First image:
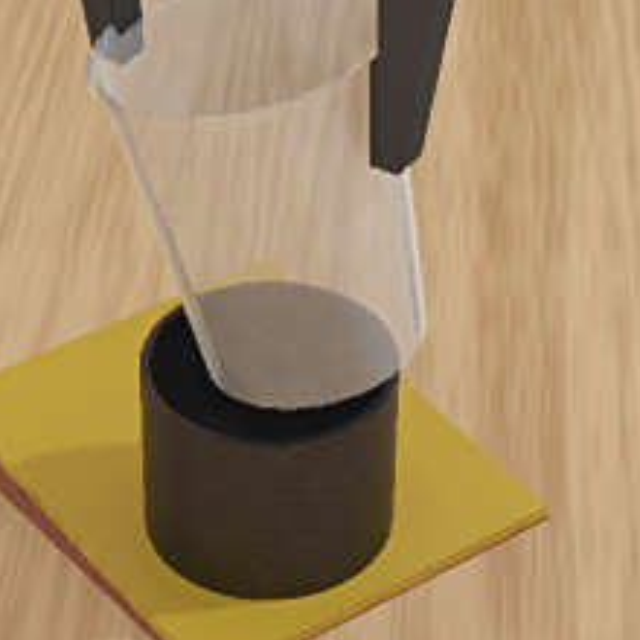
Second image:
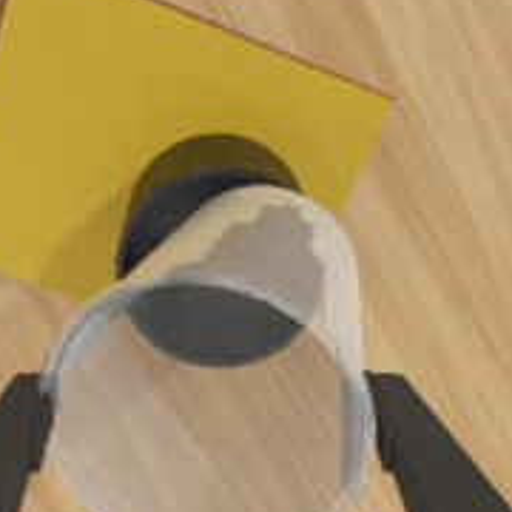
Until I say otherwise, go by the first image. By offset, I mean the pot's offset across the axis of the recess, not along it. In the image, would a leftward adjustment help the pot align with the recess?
Yes
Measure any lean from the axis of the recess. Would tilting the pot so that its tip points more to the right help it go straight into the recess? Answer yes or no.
no
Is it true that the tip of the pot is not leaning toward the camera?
No
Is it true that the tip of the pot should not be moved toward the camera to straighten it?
Yes
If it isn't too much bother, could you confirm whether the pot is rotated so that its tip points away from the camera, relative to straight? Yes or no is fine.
No
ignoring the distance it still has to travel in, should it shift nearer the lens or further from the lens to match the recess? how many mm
further from the lens, 4 mm
